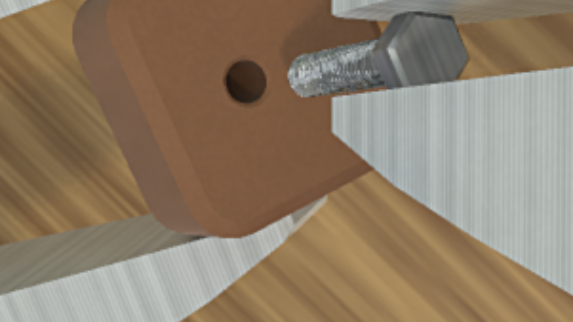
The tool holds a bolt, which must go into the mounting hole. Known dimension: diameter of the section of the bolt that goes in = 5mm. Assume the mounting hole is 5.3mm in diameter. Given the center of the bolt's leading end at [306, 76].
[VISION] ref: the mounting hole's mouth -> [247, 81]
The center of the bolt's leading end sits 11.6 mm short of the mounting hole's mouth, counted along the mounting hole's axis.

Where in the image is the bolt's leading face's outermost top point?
[303, 55]

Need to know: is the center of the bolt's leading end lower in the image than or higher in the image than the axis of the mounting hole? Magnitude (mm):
lower, 0.7 mm

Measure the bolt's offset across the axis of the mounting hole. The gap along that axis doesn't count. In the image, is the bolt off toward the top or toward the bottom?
Bottom

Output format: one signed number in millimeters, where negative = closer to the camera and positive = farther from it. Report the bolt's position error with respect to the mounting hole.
2.8

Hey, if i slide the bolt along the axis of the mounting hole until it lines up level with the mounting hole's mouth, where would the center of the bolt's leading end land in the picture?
[269, 82]

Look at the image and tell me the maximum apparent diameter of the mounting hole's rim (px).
44 px

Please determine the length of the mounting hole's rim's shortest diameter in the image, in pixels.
41 px

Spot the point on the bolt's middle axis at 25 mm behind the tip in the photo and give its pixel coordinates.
[408, 57]

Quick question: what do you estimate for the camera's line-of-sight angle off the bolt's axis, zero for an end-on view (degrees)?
24°

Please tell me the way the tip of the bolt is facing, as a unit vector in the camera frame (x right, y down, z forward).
[-0.40, -0.03, 0.92]

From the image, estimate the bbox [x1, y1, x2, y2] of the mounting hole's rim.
[227, 59, 268, 103]
